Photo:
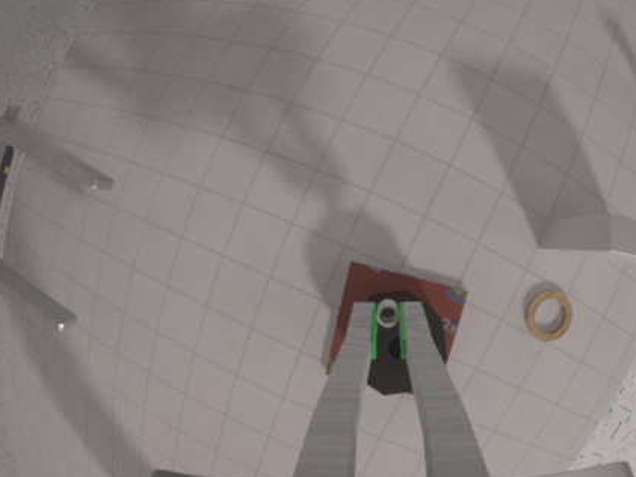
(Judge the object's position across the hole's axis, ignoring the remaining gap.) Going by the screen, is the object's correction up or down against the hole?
The correction is down on the screen.
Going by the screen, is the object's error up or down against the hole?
The error is up on the screen.
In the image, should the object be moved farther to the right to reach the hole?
Yes
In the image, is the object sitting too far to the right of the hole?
No
